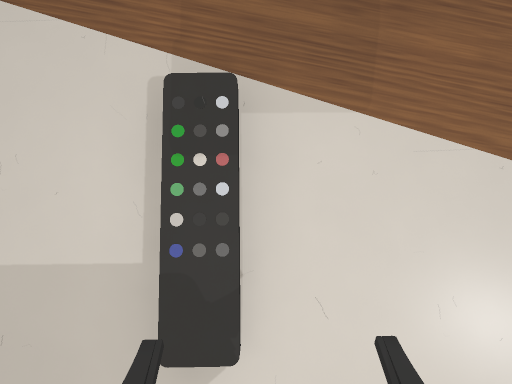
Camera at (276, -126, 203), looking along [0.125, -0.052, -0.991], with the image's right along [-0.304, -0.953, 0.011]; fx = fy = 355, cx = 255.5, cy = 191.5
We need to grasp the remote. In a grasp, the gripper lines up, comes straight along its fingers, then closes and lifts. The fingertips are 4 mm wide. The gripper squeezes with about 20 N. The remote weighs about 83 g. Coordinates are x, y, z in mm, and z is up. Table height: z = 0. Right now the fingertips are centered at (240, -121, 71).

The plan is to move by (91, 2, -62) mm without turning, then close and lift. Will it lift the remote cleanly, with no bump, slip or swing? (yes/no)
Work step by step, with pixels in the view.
Open fingertips: (142, 149) and (277, 147)
Their height above the table: 10 mm
Way in: clear.
The fingers overlap it by 11 mm from their tips.
Width at the pads: 41 mm
Once gripped, the pads press on it head-on.
Weight: about 83 g
Center of mass: (201, 212)
The pads can hold that.
Answer: yes

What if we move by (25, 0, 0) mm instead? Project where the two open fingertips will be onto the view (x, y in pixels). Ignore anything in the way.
(144, 273) and (350, 270)

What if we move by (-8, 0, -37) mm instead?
(188, 336) and (352, 333)
